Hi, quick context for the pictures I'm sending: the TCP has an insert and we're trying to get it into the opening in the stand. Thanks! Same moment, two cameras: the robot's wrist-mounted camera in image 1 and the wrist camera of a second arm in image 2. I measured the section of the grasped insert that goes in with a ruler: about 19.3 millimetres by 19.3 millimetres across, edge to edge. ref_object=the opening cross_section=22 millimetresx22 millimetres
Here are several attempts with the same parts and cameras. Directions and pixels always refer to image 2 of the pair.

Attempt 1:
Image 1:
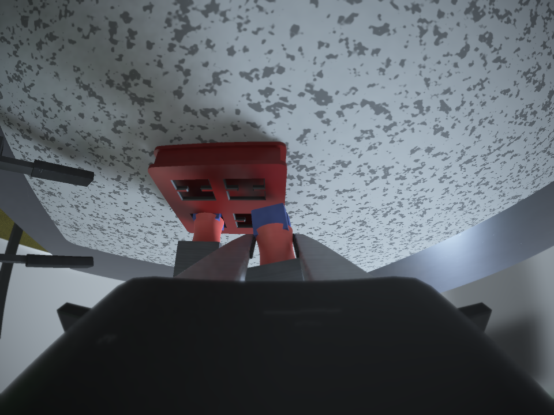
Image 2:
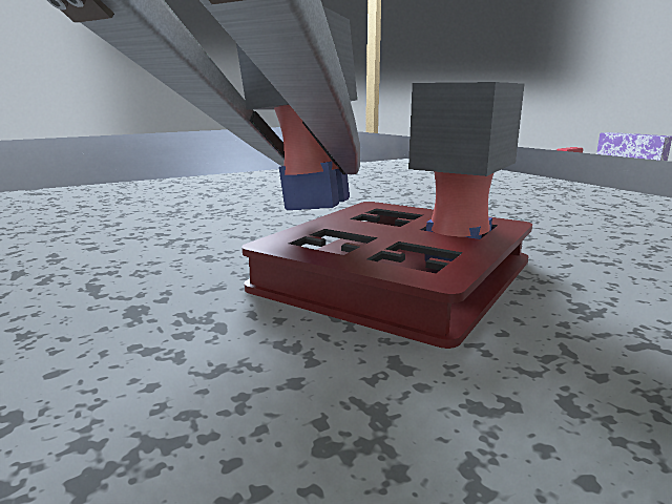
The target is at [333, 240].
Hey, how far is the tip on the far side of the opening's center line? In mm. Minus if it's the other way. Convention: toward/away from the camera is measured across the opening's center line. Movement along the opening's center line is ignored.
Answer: 18.3

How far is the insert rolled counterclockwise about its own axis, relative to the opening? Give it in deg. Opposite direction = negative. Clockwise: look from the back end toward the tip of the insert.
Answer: 13

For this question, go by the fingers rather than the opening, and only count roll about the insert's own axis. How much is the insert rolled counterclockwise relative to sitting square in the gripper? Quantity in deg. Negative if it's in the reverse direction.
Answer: 13
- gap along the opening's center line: 8.9 mm

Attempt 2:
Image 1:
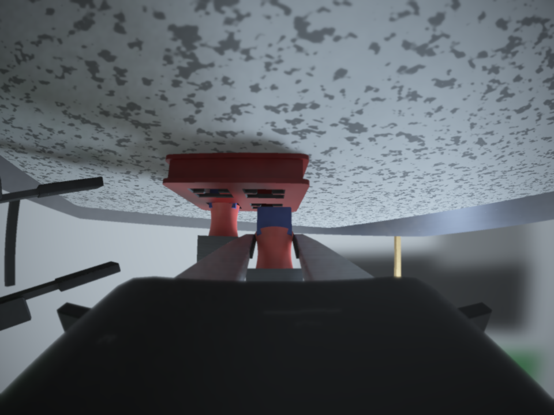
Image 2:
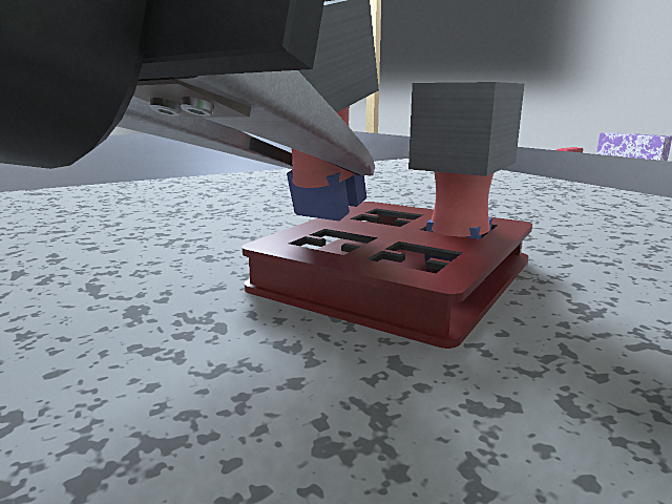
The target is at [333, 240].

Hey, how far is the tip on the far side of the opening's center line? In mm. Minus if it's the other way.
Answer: 9.6

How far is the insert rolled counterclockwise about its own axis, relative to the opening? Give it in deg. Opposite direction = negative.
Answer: 0

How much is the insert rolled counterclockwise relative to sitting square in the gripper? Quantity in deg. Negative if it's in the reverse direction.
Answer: 0
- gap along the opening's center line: 9.8 mm

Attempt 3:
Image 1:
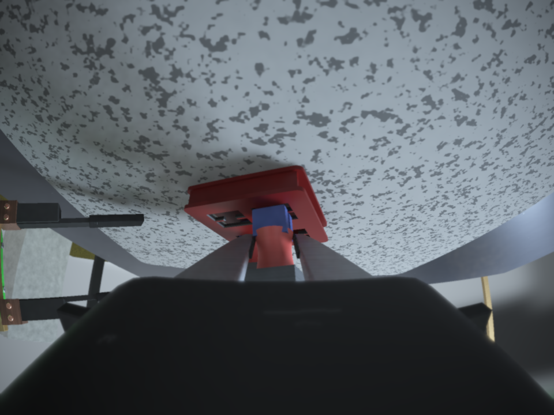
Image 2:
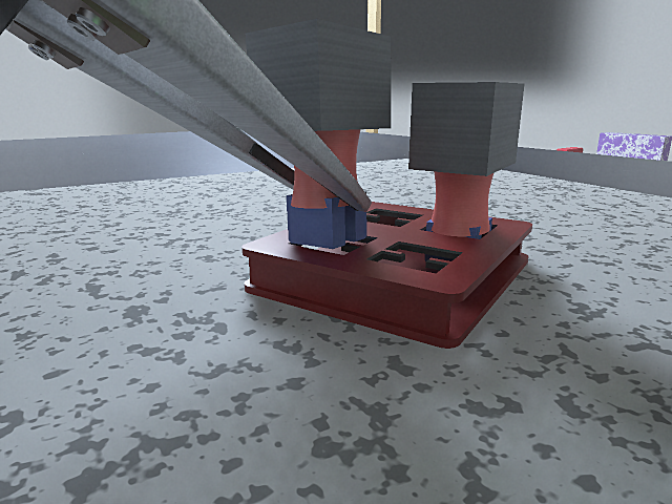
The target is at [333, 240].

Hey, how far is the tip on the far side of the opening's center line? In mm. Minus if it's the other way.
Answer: -3.4

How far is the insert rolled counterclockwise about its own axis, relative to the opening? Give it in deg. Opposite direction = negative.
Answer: -4

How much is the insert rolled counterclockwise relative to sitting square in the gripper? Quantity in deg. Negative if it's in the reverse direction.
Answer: 15
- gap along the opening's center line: 1.1 mm

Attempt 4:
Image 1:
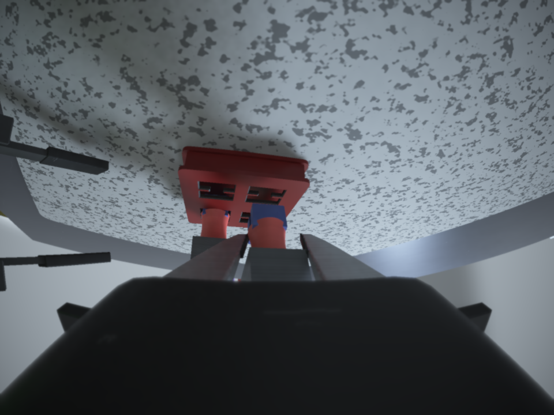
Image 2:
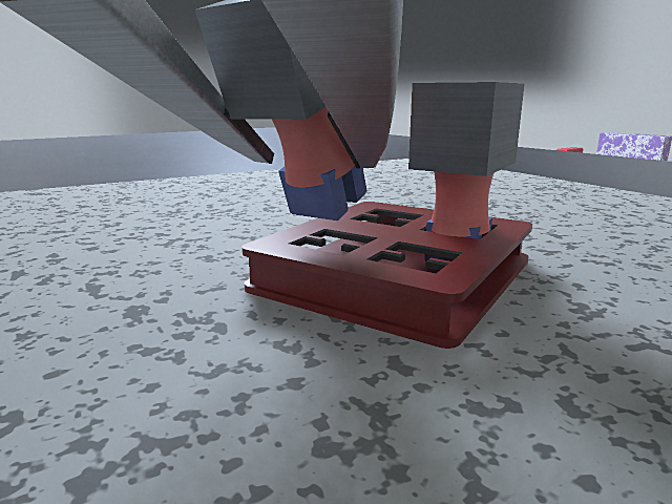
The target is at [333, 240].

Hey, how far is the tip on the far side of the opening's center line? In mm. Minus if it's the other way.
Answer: -2.4

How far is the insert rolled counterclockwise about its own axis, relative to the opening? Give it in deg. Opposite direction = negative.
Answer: -1

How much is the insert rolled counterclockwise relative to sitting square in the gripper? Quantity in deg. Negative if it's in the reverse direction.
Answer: -13
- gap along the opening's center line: 13.7 mm

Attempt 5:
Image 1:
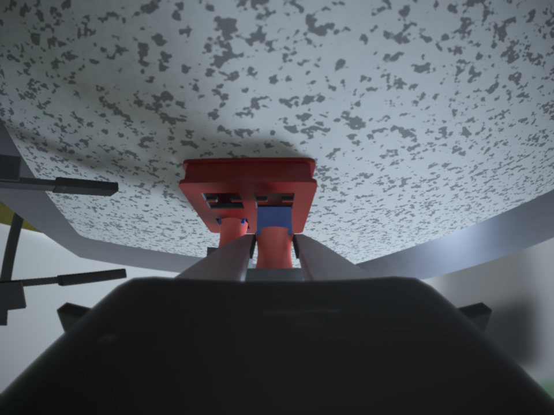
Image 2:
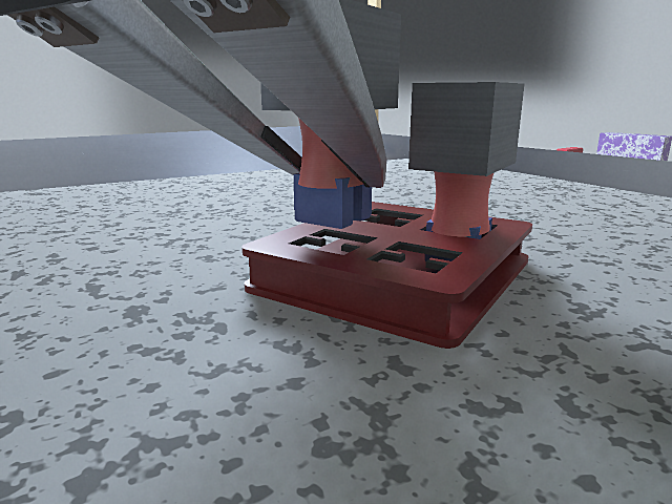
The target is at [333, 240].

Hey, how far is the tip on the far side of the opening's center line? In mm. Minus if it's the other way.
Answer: 0.0

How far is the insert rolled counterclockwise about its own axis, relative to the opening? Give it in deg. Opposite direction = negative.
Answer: 0

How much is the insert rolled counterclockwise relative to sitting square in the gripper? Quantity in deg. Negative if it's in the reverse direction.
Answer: 0
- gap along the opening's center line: 7.7 mm
